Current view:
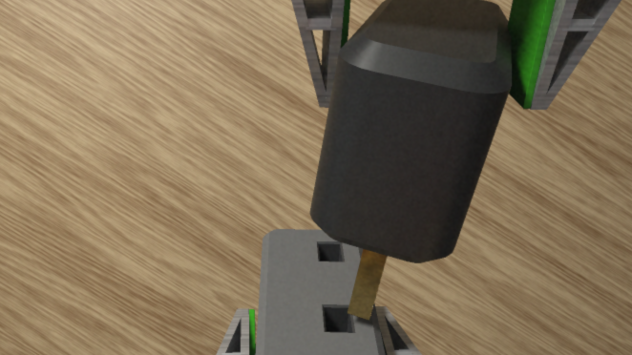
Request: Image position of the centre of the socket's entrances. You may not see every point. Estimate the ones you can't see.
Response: (333, 282)

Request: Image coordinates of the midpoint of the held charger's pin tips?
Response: (372, 274)

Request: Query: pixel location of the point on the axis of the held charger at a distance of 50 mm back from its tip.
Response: (440, 18)

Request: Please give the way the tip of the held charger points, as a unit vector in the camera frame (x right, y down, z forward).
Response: [-0.10, 0.84, 0.53]

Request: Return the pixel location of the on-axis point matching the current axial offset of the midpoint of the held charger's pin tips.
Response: (334, 273)

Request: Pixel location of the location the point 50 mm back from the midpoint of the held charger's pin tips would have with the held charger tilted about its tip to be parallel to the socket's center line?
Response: (402, 13)

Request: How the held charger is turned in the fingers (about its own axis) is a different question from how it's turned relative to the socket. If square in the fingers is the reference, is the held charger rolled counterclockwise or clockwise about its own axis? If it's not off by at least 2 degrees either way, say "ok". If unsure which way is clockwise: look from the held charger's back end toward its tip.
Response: Clockwise

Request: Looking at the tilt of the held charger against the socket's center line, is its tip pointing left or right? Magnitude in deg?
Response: Left, 7 degrees

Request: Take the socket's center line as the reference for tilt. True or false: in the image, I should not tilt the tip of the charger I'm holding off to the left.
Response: True

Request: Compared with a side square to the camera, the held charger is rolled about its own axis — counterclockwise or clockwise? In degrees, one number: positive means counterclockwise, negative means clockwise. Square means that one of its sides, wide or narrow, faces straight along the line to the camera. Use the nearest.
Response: -2

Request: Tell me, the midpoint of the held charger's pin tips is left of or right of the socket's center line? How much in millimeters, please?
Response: Right, 7 mm

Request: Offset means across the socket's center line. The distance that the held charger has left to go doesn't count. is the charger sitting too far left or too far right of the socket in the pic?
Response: too far right

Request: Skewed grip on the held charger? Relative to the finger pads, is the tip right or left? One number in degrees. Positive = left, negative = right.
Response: +6

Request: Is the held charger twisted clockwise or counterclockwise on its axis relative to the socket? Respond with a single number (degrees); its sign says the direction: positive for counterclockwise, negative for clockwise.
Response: -18

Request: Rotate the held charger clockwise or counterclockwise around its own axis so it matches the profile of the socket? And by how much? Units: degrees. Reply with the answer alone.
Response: Counterclockwise, 18 degrees
